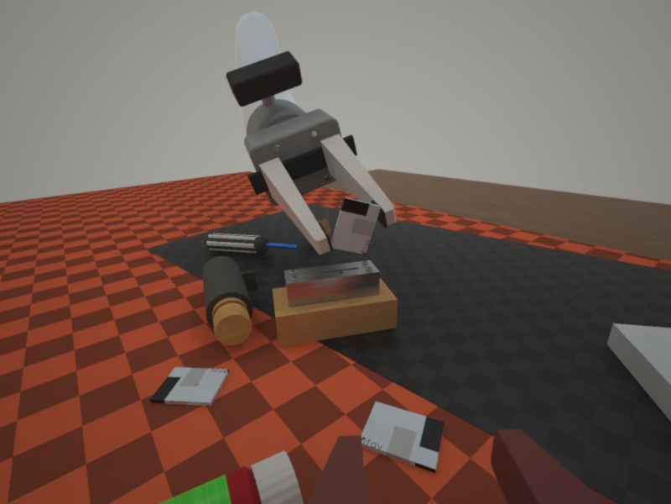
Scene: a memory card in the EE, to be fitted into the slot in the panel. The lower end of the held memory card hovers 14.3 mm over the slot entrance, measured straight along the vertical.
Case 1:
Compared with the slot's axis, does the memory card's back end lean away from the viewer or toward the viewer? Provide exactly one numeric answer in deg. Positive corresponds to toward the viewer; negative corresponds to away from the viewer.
-3
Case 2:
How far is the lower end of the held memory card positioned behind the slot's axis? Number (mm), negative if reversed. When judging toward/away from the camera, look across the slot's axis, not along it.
-2.0
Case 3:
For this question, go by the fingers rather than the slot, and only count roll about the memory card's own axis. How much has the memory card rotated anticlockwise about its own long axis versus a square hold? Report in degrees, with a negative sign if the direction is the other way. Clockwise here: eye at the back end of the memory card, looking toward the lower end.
-1
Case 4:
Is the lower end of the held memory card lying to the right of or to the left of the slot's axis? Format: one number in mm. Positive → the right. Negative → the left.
+5.4
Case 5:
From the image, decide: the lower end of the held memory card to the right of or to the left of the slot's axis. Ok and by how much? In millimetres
5.4 mm right
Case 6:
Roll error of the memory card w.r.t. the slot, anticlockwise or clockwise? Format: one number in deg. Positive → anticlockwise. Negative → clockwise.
+3
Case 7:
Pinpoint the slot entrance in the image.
[339, 270]
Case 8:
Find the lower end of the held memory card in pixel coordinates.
[347, 250]
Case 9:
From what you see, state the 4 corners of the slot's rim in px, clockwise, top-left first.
[320, 271], [357, 267], [358, 268], [321, 273]
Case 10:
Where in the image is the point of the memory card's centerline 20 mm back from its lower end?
[357, 220]
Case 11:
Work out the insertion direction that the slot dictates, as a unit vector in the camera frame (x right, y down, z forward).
[0.04, 0.93, 0.36]
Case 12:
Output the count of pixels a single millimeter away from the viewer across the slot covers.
0.6
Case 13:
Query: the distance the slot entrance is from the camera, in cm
22.3 cm
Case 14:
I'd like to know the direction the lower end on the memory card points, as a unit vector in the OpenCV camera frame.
[-0.28, 0.91, 0.30]
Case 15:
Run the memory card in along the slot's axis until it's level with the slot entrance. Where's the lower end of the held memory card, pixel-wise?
[348, 271]
